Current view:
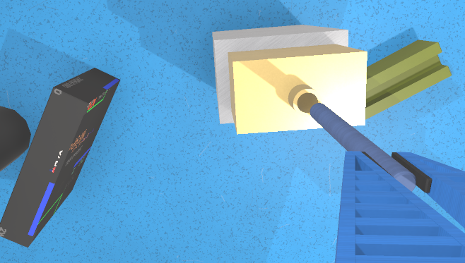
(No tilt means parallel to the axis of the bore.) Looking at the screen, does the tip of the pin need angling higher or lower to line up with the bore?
Lower
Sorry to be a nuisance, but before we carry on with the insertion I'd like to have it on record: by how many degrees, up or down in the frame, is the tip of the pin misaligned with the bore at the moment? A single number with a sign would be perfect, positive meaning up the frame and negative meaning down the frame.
+3°
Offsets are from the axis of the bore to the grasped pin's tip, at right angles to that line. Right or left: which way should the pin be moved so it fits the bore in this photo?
left
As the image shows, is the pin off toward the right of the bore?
Yes
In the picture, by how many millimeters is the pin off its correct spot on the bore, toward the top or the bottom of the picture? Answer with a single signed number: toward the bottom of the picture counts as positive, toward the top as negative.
+3.2 mm
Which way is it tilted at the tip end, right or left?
left
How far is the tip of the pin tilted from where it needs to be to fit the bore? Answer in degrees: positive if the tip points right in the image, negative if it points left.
-4°
